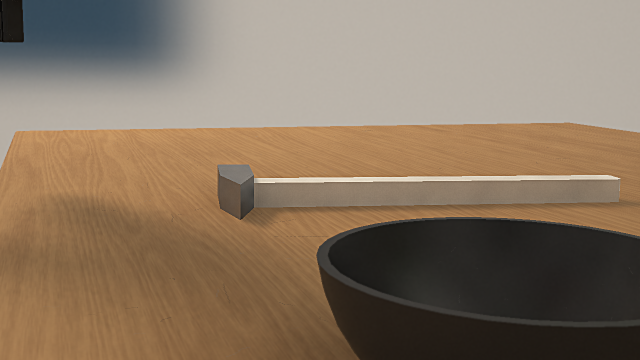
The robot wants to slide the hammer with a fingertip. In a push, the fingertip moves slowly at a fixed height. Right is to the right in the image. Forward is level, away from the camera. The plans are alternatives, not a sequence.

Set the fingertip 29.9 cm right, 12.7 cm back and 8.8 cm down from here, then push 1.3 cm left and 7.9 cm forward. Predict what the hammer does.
It slides, and turns counterclockwise by about 25° (seen from above).

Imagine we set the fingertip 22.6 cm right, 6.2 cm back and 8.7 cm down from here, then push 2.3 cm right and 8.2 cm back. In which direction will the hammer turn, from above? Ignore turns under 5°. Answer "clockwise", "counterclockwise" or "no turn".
clockwise

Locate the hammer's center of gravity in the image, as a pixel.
(271, 188)

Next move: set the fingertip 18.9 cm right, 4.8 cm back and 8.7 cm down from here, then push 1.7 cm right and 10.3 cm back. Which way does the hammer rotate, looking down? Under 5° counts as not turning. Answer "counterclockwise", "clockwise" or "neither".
clockwise

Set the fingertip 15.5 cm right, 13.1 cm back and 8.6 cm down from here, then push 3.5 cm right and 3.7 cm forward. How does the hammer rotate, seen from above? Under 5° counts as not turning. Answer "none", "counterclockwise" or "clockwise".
none
